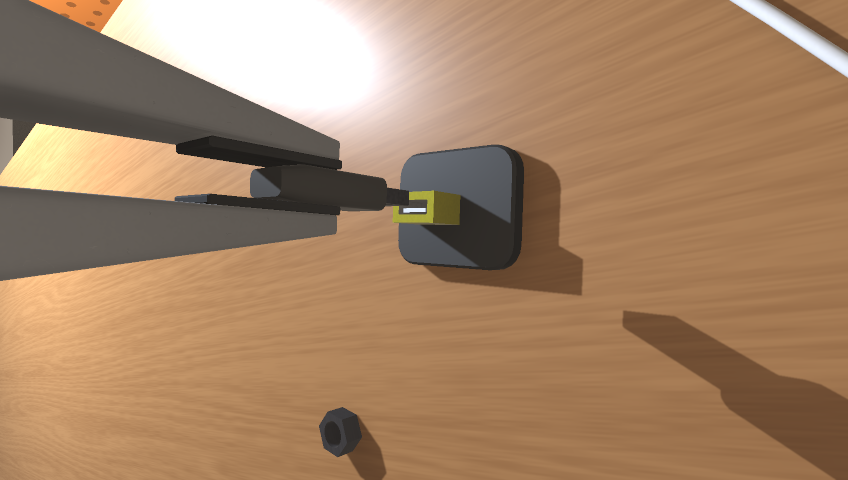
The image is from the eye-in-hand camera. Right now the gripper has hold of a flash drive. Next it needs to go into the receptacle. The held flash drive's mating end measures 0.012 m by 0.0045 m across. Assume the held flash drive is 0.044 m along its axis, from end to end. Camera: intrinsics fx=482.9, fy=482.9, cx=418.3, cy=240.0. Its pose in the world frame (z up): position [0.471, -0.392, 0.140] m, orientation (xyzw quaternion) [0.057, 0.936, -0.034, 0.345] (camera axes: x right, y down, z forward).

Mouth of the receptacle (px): (412, 207)
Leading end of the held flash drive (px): (394, 198)
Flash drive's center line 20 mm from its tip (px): (344, 192)
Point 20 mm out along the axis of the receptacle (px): (368, 202)
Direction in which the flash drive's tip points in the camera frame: [0.65, 0.02, 0.76]
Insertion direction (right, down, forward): [0.65, 0.02, 0.76]
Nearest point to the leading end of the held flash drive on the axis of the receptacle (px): (387, 204)
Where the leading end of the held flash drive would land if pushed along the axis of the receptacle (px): (419, 202)
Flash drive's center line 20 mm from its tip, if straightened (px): (344, 192)

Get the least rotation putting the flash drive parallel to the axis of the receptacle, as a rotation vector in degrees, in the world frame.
[0, 0, 0]

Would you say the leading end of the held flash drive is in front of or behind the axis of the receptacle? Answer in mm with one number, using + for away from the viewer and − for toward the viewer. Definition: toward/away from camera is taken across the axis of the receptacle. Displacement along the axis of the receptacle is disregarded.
-2.8

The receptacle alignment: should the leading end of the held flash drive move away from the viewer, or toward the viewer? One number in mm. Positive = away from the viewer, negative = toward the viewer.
2.8

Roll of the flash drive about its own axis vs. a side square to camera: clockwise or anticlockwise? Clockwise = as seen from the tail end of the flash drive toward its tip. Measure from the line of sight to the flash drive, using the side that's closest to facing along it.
Anticlockwise

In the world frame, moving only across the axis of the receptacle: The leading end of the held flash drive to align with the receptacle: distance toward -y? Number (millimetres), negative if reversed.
-1.1

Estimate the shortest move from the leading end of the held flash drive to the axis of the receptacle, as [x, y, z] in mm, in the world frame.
[3.2, 1.1, 0.0]

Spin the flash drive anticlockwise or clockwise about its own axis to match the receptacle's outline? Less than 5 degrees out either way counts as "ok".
ok

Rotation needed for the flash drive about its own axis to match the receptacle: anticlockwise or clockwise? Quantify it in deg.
0 degrees

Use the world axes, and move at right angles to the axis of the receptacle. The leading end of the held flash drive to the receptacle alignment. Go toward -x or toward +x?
+x
